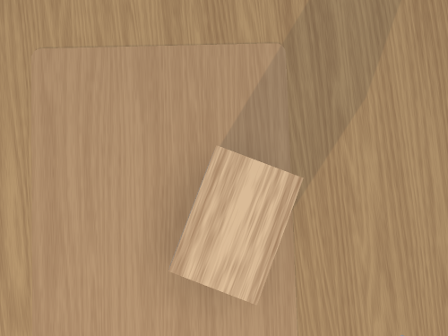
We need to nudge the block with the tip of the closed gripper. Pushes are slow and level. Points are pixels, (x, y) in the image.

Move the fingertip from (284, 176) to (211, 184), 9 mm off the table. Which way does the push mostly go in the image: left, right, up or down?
left

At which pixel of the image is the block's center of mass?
(229, 226)

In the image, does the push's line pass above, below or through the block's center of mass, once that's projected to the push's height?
Above it

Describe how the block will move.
It slides, and turns counterclockwise by about 35° (seen from above).
